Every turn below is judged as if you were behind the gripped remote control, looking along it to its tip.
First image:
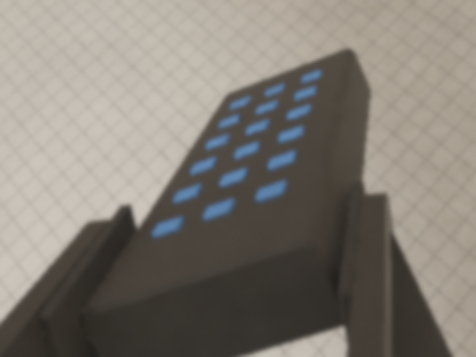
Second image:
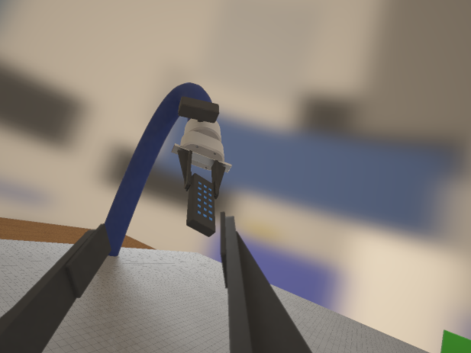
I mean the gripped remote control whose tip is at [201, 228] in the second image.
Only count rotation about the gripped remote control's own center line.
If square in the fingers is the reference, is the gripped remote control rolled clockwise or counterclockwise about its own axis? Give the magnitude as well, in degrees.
14.1° counterclockwise
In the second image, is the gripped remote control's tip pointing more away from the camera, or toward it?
toward
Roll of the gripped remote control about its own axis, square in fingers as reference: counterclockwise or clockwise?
counterclockwise
